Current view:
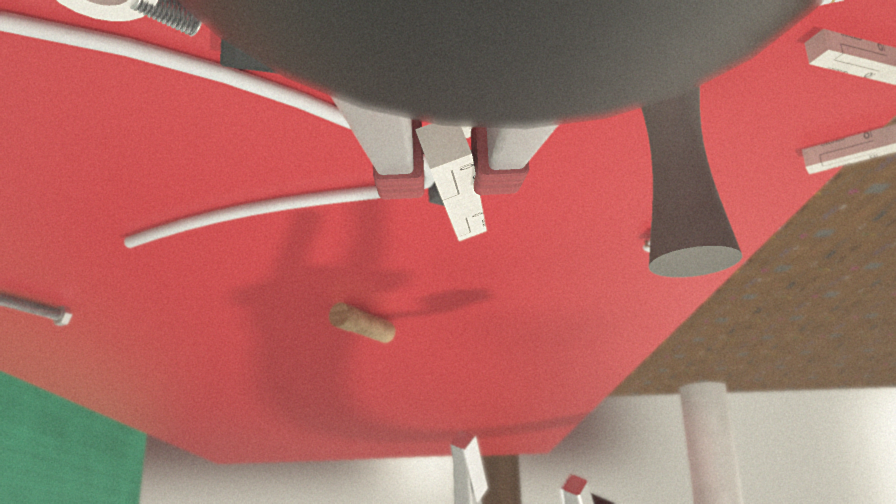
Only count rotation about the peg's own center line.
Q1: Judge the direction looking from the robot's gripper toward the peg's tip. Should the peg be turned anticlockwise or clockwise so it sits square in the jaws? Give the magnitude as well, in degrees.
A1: 17° clockwise

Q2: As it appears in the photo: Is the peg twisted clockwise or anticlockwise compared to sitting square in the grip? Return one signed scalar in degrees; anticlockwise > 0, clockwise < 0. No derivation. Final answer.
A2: 17

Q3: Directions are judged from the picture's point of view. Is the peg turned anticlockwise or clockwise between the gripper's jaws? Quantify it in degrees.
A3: 17° anticlockwise

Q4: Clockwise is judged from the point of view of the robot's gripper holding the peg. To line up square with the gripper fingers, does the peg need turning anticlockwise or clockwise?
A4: Clockwise
